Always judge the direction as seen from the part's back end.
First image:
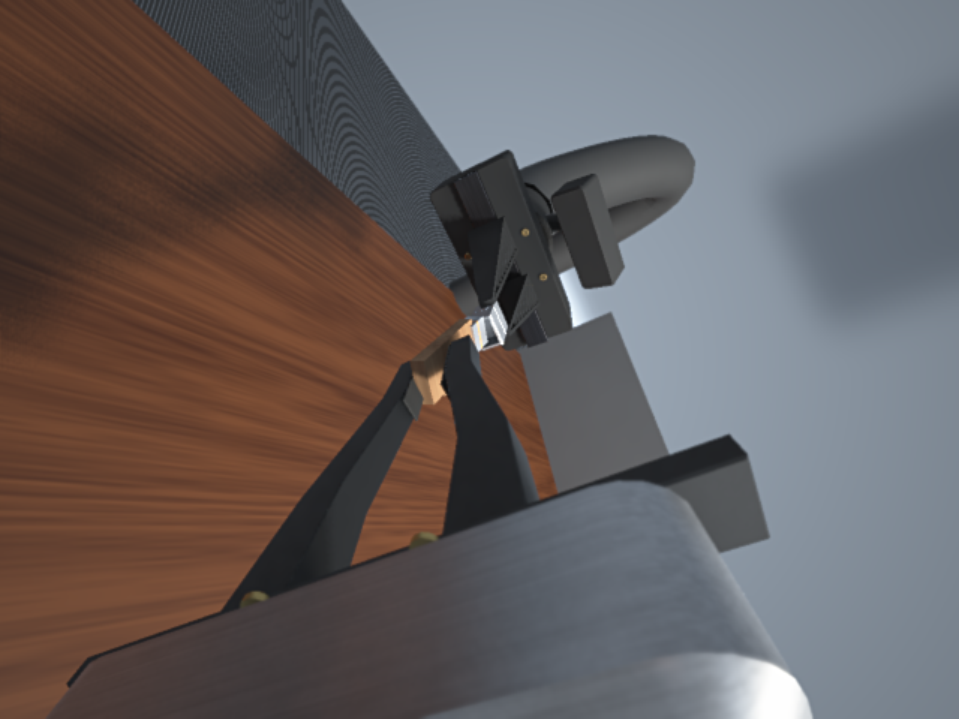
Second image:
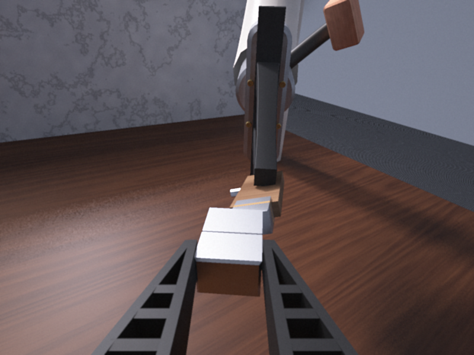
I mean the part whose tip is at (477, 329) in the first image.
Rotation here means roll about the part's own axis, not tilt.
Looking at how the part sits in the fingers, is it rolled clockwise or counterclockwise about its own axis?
Clockwise
